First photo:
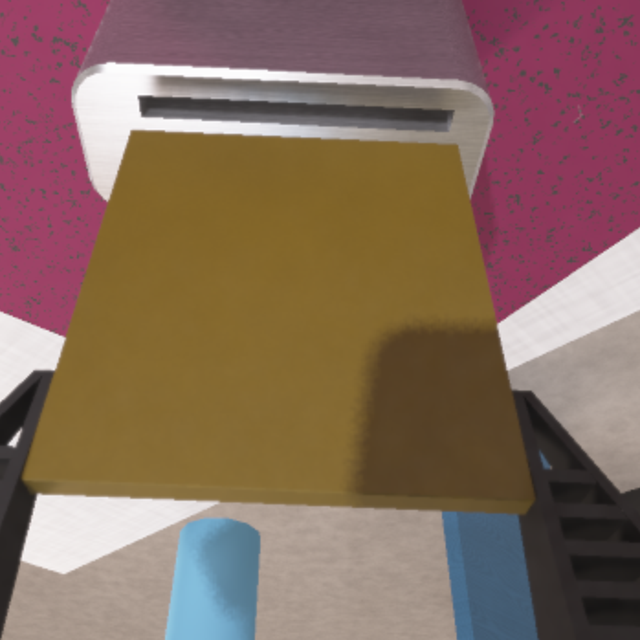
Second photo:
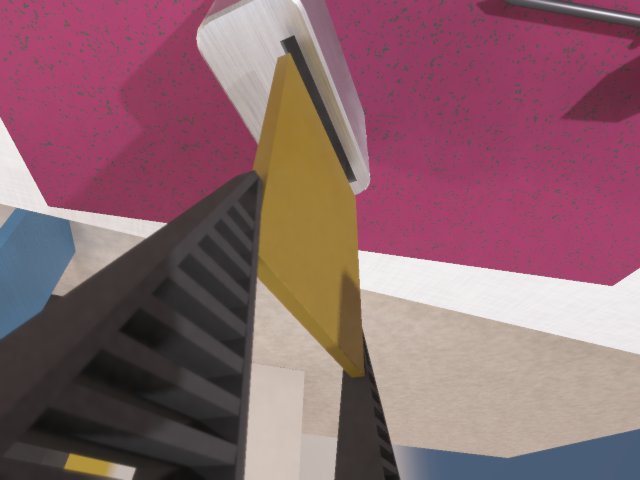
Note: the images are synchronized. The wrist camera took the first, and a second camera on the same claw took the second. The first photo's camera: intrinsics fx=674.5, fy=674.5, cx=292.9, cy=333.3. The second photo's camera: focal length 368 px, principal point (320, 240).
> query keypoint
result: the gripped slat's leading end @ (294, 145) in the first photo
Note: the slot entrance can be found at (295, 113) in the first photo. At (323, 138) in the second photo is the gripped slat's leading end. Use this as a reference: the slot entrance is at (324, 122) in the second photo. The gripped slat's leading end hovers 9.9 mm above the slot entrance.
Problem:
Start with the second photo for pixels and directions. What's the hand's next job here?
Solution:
It's lined up and straight, so slide it straight in.
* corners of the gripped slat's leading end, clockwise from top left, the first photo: (131, 128), (457, 143), (453, 161), (134, 146)
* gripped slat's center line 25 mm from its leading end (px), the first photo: (290, 236)
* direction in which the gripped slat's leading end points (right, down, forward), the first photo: [0.03, -0.77, 0.64]
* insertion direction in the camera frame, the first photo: [0.03, -0.77, 0.64]
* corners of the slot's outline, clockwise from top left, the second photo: (279, 41), (294, 34), (357, 180), (345, 184)
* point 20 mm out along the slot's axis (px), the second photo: (323, 156)
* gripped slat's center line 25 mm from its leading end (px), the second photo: (321, 188)
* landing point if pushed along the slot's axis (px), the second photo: (323, 122)
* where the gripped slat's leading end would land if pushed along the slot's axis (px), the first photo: (295, 115)
